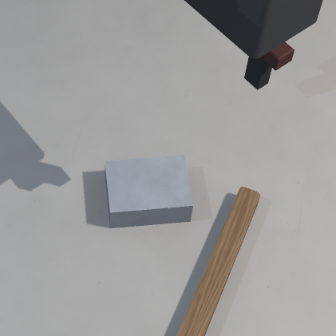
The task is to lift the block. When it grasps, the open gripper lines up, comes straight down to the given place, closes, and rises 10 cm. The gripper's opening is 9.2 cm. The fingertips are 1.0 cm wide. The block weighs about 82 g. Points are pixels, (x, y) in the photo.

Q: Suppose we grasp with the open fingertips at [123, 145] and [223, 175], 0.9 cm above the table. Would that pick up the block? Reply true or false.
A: false
